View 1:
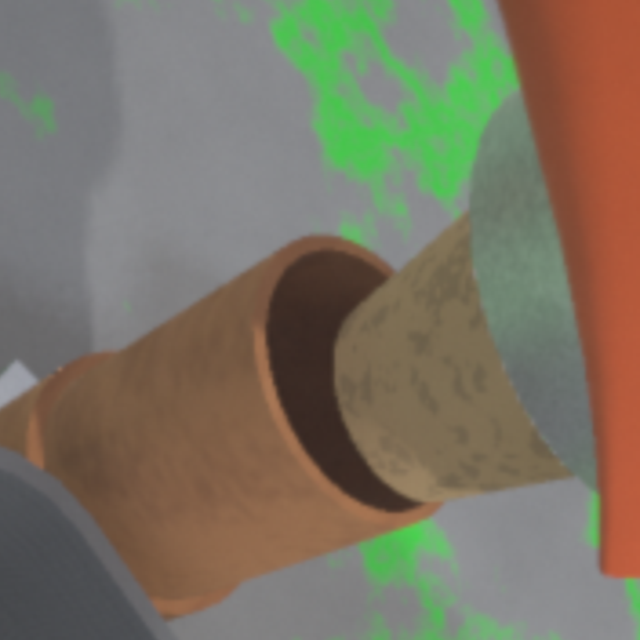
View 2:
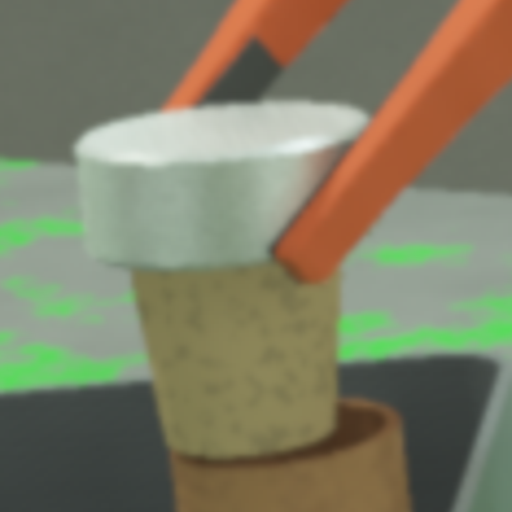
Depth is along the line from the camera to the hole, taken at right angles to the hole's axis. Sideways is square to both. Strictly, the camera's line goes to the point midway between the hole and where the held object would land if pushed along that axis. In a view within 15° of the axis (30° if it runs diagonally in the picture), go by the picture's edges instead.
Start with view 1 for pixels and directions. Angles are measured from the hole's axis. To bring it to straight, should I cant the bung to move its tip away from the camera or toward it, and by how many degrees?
Tip toward the camera, 2°
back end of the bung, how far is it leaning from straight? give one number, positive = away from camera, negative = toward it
-2°
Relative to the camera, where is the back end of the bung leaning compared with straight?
Toward the camera
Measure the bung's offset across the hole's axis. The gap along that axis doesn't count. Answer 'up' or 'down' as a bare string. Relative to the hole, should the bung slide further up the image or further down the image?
up
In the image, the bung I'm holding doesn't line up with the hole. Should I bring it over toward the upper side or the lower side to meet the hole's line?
upper
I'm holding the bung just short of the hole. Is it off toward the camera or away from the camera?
It's off away from the camera.
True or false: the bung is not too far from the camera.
False
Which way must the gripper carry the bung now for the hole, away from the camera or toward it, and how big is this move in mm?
Toward the camera, 4 mm.
